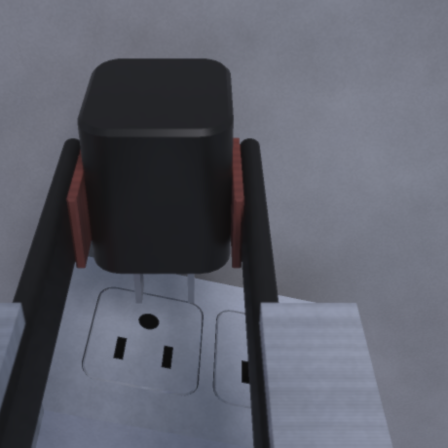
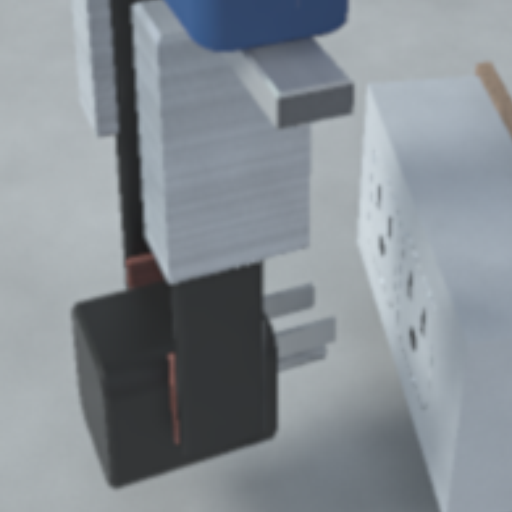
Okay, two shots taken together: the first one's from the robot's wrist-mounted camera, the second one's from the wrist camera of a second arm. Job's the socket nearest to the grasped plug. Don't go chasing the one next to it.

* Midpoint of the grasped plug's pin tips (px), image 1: [166, 280]
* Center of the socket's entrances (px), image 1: [146, 337]
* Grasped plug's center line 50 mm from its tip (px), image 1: [159, 107]
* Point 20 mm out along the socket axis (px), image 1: [159, 285]
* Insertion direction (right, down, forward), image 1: [-0.22, 0.80, 0.55]
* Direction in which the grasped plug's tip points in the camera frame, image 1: [0.00, 0.83, 0.56]
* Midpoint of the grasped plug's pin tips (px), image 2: [324, 328]
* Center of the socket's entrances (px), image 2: [414, 320]
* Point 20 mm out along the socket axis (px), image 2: [330, 329]
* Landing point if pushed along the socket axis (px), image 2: [413, 318]
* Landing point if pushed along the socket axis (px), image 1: [151, 336]

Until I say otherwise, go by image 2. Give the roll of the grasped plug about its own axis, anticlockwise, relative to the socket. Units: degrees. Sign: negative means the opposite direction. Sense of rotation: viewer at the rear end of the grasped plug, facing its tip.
+3

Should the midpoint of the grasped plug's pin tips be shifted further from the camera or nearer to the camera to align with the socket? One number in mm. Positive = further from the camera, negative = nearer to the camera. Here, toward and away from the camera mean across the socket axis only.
-1.6

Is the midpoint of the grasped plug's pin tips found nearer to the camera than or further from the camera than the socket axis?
Further

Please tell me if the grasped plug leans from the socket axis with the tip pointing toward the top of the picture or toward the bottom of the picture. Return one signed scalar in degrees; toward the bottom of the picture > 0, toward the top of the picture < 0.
-9

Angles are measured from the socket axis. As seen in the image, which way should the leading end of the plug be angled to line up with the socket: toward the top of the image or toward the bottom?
bottom

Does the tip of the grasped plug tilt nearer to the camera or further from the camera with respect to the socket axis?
Further

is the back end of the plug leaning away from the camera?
no
